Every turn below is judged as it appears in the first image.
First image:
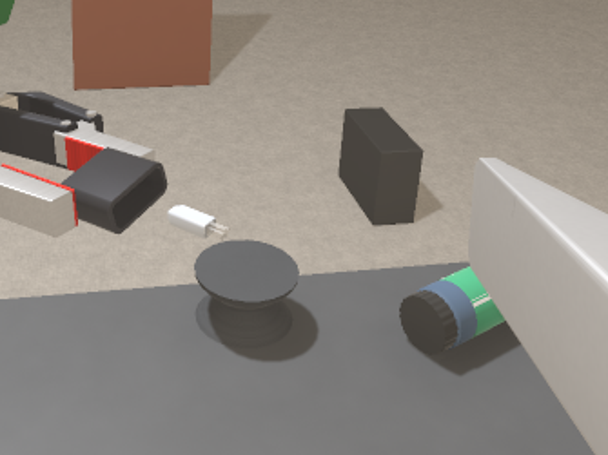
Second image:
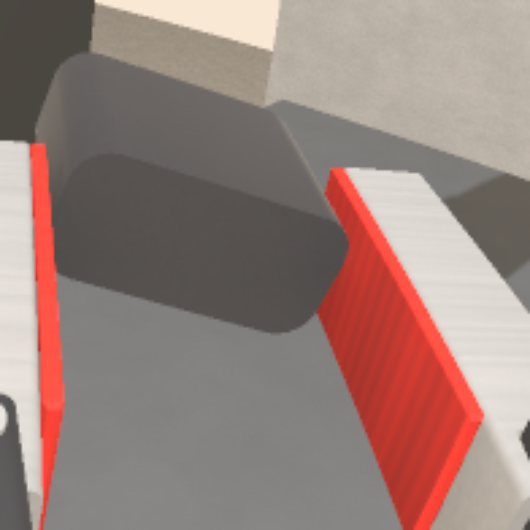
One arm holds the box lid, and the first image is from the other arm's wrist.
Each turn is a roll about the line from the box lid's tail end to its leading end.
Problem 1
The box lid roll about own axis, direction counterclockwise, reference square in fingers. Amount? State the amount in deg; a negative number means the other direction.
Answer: 13.7
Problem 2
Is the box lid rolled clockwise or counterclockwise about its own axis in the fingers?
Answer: counterclockwise
